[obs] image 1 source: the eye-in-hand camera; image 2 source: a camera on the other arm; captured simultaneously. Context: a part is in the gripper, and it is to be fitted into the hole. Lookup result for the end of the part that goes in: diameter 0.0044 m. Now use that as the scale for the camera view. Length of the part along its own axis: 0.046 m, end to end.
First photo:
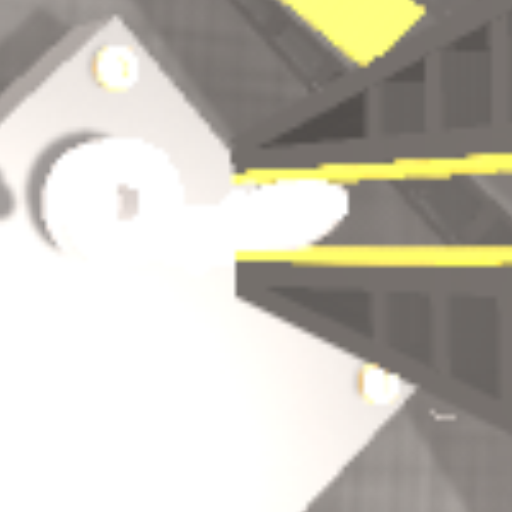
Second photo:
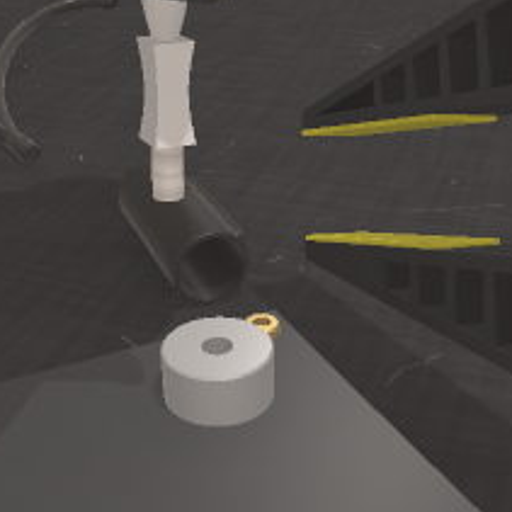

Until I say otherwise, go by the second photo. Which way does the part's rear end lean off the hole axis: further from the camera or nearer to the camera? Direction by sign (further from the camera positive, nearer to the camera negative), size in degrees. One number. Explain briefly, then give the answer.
If it were straight, the part would be seen about 65° from end-on
It's seen about 71° from end-on
Its rear end leans 71 - 65 = 6° further from the camera, so its leading end points nearer to the camera
Final answer: 6
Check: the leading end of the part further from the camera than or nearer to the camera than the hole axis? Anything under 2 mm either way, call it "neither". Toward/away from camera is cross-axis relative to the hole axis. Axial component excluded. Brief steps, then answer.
The second photo: leading end at [168, 196], hole at [217, 345]
The first photo: leading end at [169, 246], hole at [124, 202]
Let g be the gap along the axis, d the offset away from the second photo's camera, and s the offset to the right in the second photo
s ≈ -6.2 mm
In the second photo it looks 21.2 mm out along the axis: 0.83 g + 0.56 d + 0.01 s = 21.2
In the first photo it looks 5.6 mm across the axis (down is positive): -0.95 d - 0.32 s = 5.6
Solving: g = 28.2 mm, d = -3.8 mm
Final answer: nearer
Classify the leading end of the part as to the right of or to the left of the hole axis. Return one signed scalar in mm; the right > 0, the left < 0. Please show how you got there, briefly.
Leading end at [168, 196], hole at [217, 345]
Gap along the axis ≈ 28.3 mm
Pushed straight in, it lands at [178, 361]
Its miss has a component of 39.7 px to the left
Scale that way ≈ 6.41 px/mm
Offset = 39.7 / 6.41 = 6.2 mm
Final answer: -6.2
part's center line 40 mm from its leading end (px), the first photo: [307, 210]
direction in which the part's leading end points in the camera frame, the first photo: [-0.35, 0.13, 0.93]
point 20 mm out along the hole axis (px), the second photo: [213, 233]
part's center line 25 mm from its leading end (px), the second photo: [165, 20]
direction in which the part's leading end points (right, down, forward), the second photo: [-0.01, 0.95, 0.30]
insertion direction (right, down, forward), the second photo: [0.01, 0.92, 0.40]
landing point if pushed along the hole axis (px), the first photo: [93, 244]
